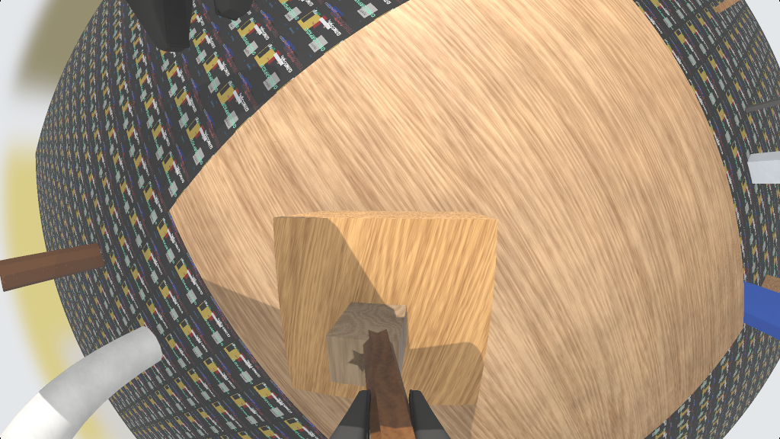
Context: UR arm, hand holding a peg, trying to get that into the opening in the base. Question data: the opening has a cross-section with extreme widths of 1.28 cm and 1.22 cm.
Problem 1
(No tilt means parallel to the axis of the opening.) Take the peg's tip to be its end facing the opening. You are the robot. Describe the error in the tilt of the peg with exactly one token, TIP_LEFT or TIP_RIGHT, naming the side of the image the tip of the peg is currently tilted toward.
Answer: TIP_LEFT

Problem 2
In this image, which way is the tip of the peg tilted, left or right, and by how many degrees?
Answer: Left, 14.0 degrees

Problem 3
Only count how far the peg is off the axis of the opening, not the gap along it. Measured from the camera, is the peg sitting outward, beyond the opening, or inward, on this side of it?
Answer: Inward

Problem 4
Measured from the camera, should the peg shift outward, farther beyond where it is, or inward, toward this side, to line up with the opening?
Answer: Outward

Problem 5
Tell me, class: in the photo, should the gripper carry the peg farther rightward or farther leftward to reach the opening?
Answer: It should carry it farther leftward.
